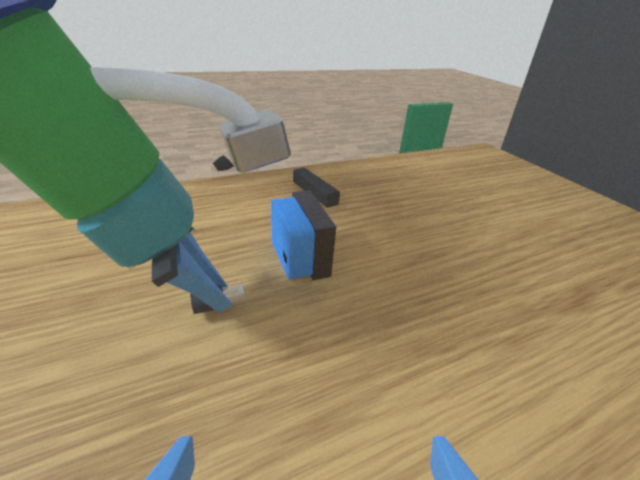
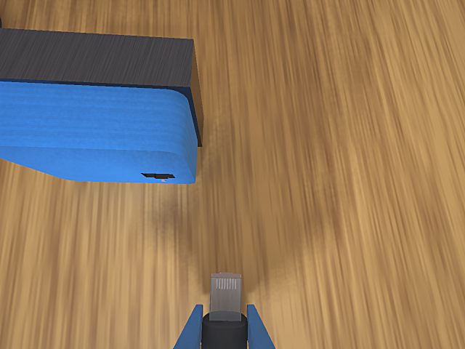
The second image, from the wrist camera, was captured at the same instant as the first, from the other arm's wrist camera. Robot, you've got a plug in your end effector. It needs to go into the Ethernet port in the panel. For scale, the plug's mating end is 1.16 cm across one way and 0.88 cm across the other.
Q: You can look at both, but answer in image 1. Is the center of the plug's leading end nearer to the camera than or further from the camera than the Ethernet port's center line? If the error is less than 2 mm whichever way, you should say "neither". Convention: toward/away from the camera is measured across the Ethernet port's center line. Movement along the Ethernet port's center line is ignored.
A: nearer
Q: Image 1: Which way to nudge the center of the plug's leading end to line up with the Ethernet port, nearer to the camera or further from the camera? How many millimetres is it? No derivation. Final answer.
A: further, 19.9 mm
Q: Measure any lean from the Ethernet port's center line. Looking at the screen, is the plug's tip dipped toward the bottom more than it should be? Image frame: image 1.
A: No
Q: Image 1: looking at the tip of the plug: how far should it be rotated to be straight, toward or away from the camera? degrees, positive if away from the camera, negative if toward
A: +2°
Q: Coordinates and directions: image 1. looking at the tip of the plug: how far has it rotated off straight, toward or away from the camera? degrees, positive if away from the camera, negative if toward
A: -2°
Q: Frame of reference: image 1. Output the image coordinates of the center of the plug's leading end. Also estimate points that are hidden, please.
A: (244, 291)
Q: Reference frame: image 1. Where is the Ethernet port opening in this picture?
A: (284, 256)
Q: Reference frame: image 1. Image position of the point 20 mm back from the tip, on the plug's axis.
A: (216, 297)
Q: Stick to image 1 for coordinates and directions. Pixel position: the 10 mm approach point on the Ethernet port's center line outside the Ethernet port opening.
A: (272, 258)
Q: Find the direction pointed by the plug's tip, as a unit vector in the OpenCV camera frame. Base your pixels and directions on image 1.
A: [0.94, -0.18, 0.30]
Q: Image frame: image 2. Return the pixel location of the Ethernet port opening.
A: (158, 175)
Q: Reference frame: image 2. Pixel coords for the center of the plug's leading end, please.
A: (226, 275)
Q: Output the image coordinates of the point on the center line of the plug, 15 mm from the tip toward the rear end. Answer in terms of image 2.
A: (225, 317)
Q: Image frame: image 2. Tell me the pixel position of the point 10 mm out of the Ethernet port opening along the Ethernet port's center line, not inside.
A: (156, 200)
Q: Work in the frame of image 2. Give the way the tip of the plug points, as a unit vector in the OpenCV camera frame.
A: [0.03, -0.98, 0.19]
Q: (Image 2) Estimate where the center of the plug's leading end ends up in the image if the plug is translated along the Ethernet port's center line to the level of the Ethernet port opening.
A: (228, 179)
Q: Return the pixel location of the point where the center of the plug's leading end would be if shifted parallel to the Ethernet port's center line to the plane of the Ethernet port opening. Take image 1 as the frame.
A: (294, 281)
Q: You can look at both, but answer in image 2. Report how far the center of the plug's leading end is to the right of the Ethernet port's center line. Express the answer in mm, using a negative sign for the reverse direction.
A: 28.8
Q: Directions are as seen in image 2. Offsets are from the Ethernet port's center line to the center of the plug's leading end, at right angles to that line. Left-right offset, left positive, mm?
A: -28.8 mm
